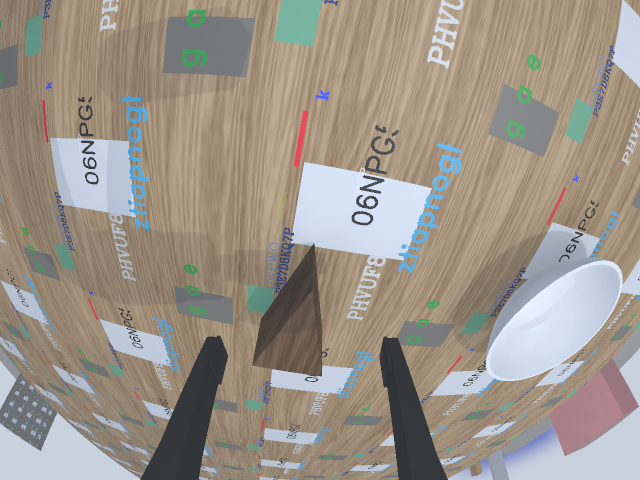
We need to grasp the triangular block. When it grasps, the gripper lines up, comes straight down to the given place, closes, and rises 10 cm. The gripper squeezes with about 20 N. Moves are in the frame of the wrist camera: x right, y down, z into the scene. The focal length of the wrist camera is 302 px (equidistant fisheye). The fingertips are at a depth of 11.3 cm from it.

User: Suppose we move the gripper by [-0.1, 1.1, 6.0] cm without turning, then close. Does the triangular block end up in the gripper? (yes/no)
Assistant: yes

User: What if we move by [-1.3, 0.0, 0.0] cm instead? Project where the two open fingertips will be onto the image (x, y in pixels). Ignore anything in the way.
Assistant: [196, 343] and [349, 347]

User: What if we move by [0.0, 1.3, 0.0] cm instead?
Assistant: [227, 372] and [379, 374]
